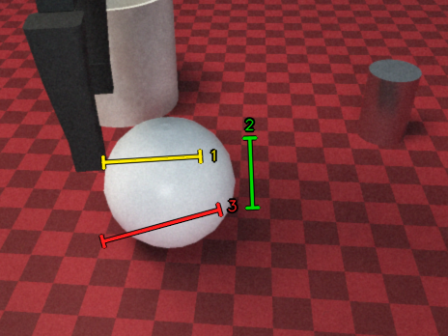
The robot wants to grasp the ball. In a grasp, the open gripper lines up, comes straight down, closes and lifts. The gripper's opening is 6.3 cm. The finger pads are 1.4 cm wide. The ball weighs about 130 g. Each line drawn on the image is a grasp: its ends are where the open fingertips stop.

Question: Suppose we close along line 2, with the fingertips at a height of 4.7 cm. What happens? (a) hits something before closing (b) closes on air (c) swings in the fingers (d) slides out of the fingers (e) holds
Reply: b
